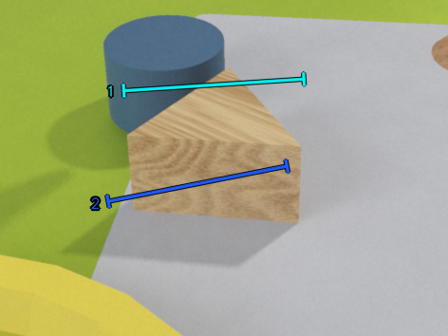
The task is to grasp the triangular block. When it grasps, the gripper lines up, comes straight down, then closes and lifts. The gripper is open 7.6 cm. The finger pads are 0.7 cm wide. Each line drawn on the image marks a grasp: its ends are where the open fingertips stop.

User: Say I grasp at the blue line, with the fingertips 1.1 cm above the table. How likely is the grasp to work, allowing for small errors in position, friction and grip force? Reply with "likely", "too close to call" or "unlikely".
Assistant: likely
